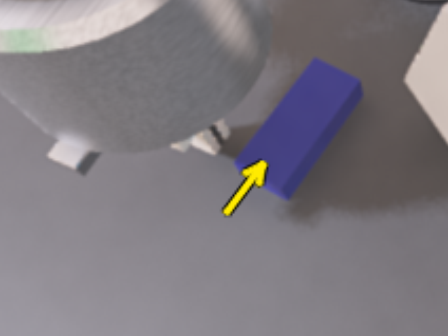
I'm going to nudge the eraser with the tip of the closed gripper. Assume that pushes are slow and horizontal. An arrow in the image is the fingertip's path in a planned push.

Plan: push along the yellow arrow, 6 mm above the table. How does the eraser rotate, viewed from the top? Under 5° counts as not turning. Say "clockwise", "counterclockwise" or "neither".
neither
